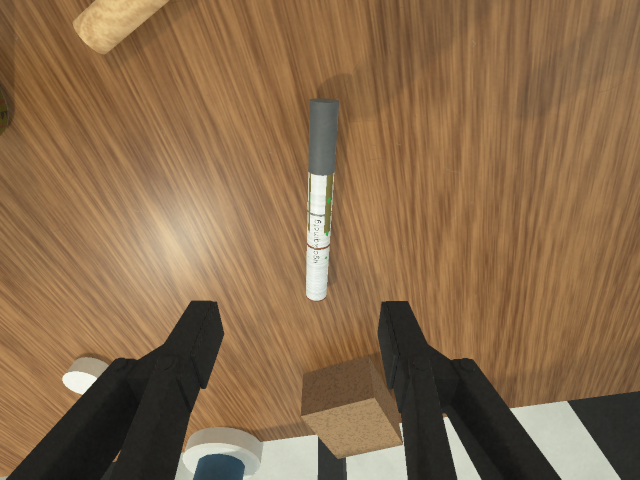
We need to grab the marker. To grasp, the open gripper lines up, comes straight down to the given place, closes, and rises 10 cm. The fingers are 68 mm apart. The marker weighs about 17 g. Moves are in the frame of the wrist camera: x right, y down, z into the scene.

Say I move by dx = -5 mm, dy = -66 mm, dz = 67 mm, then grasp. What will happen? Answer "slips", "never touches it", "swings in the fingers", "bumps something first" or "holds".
holds

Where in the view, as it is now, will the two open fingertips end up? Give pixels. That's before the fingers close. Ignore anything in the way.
[245, 189] and [351, 189]

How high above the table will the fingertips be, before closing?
6 mm
